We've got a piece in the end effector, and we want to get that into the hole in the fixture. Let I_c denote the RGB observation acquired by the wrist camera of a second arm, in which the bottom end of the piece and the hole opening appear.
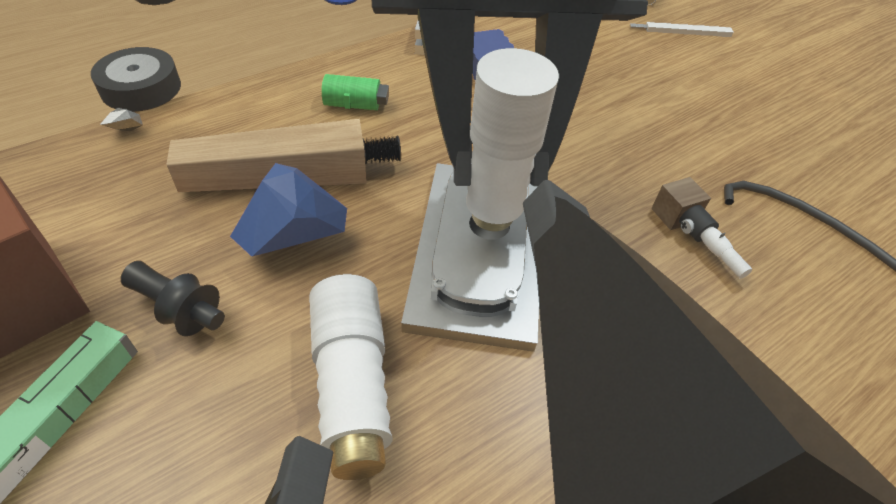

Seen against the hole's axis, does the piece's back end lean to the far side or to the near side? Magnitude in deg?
near side, 0.7 deg
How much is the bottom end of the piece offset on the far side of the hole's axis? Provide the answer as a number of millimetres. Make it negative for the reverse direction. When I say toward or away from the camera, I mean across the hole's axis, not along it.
-4.8
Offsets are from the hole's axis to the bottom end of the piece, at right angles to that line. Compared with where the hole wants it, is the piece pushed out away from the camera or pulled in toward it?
Pulled in
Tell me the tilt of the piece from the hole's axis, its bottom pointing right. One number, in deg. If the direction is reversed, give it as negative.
-0.1
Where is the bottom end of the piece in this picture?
x=492, y=216
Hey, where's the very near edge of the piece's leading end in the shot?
x=490, y=231
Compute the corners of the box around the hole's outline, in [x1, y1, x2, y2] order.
[469, 209, 510, 239]
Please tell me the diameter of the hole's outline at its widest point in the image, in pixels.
41 px
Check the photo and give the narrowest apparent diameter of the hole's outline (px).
30 px
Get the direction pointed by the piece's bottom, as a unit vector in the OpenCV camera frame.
[-0.06, 0.63, 0.77]
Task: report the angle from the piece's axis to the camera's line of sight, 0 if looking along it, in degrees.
43.5 deg
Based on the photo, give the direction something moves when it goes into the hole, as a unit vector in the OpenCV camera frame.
[-0.06, 0.64, 0.77]
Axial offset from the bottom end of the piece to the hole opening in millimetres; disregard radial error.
10.9 mm
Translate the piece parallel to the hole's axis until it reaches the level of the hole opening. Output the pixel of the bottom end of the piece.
x=490, y=231
